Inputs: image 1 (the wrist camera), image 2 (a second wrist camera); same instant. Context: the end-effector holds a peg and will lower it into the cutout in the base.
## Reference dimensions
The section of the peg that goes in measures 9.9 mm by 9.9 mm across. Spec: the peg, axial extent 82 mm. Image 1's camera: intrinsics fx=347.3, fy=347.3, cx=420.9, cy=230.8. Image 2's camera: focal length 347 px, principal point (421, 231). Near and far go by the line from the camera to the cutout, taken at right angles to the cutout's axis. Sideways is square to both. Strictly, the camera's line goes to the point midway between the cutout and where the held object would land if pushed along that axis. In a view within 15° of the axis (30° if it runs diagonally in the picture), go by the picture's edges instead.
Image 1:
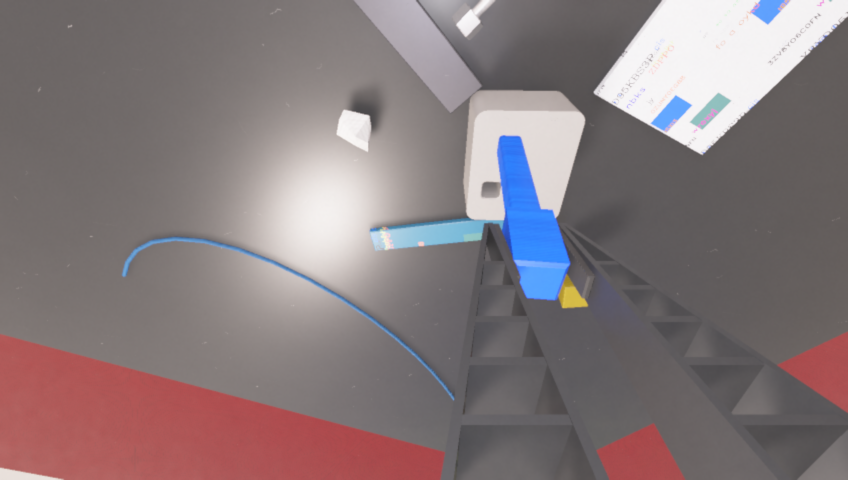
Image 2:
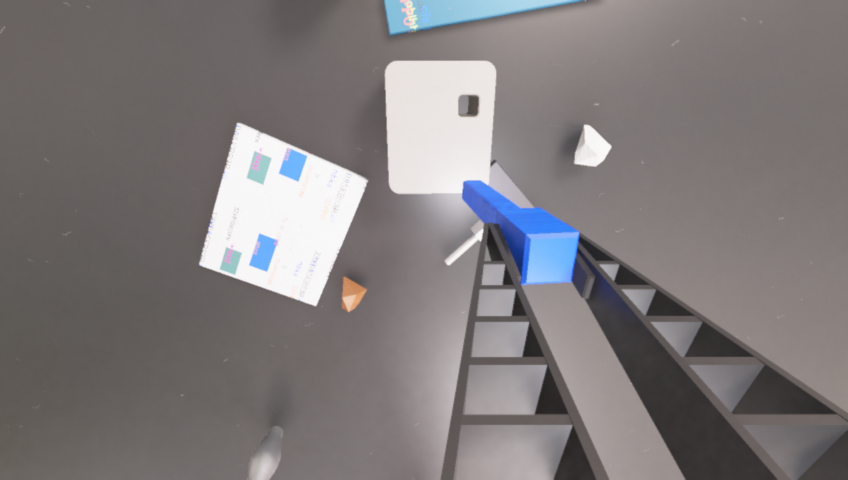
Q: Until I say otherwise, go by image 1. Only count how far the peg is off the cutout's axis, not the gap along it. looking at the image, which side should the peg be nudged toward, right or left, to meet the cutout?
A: left

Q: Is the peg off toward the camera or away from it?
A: toward

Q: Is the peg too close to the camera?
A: Yes.

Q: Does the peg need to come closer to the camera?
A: No.

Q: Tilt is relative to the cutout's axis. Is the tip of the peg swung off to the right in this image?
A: Yes.

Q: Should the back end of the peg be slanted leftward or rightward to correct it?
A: It should be slanted rightward.

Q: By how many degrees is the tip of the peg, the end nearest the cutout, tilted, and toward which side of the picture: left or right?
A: 4° to the right
